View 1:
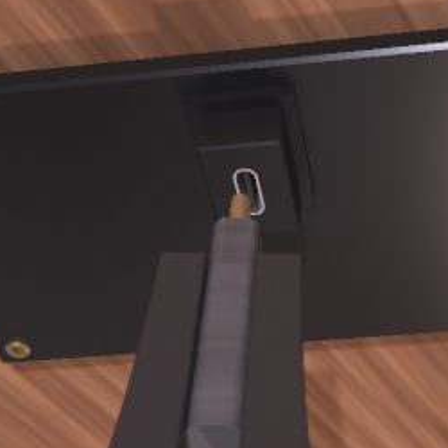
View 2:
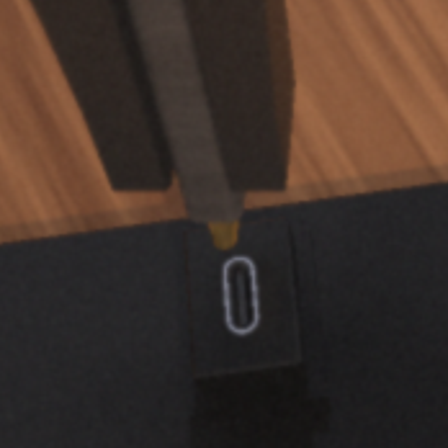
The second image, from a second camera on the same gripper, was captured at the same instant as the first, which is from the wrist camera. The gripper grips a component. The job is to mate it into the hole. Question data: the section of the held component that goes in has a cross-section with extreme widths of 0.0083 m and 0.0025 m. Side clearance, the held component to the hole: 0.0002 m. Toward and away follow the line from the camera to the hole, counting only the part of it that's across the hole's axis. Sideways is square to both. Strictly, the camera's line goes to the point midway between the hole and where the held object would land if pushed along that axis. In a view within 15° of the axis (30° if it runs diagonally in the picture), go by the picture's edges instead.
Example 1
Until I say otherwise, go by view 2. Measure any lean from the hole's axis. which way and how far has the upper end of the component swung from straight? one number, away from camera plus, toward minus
+8°

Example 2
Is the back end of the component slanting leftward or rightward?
It slants rightward.

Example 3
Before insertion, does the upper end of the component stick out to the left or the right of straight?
right

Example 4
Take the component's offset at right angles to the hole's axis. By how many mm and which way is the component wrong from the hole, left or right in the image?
2.0 mm right

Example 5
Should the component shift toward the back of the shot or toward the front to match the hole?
Toward the front

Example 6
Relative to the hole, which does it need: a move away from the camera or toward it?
toward

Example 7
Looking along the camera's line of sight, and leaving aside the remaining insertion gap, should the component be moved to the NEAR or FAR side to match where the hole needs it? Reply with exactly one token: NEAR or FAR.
NEAR

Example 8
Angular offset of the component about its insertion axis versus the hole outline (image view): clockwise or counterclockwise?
clockwise

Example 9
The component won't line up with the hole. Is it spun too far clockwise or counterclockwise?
It's spun 8° too far clockwise.

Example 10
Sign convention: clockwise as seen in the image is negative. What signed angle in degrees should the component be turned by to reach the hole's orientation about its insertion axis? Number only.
8
